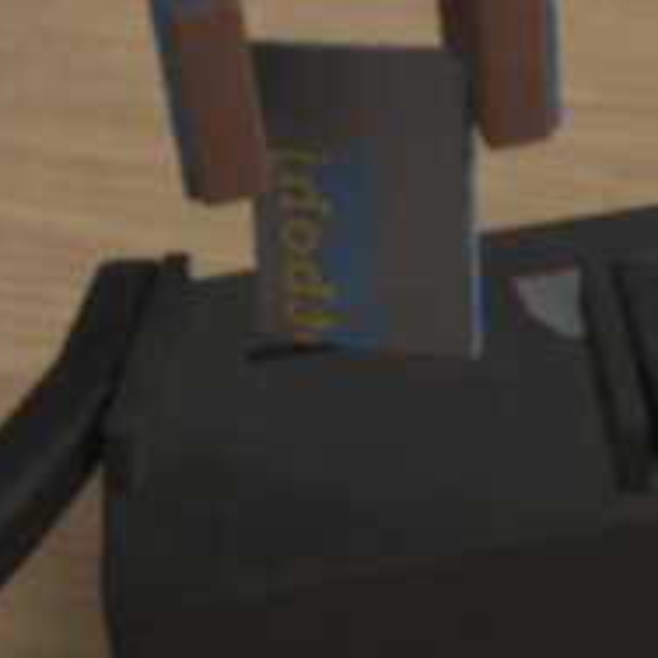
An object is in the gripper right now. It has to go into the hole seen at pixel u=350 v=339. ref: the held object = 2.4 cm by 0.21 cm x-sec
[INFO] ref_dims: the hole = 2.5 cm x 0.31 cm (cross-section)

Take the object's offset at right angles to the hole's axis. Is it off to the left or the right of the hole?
right

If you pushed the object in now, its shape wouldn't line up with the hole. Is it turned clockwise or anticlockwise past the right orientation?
It's turned clockwise past it.

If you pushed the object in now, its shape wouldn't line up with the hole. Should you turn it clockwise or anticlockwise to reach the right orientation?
Turn it anticlockwise.

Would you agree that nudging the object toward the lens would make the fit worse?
Yes

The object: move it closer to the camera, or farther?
Farther

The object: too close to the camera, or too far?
Too close

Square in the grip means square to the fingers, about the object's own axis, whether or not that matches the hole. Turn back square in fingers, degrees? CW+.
-29°

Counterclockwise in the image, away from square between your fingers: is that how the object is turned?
No

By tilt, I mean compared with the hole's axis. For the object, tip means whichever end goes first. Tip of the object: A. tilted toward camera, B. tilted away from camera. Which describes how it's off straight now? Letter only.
A

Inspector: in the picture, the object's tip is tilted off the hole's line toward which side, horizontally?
Left

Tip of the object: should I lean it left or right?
Right.
